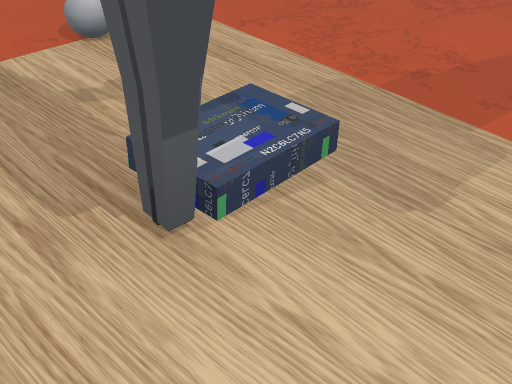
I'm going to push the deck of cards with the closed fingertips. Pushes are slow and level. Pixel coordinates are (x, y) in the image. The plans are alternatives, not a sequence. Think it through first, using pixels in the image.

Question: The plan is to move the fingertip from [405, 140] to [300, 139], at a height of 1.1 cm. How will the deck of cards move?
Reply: Center of mass: [235, 143]
Looking along the push, its line passes 0.1 cm right of the center of mass.
The fingertip meets that side 44° from head-on, so it slides along it, and the force ends up right of the center of mass.
That turns it counterclockwise.
Answer: It slides, and turns counterclockwise by about 15° (seen from above).

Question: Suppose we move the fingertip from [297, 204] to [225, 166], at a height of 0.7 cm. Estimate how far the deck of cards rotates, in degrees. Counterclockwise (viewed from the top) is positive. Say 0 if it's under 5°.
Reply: Center of mass: [235, 143]
Looking along the push, its line passes 1.6 cm left of the center of mass.
Pushing on the left turns it clockwise.
Answer: -21

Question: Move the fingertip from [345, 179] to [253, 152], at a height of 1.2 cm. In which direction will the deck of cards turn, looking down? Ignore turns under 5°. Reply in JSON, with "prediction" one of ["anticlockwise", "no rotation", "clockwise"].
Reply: Center of mass: [235, 143]
Looking along the push, its line passes 0.9 cm left of the center of mass.
Pushing on the left turns it clockwise.
Answer: {"prediction": "clockwise"}
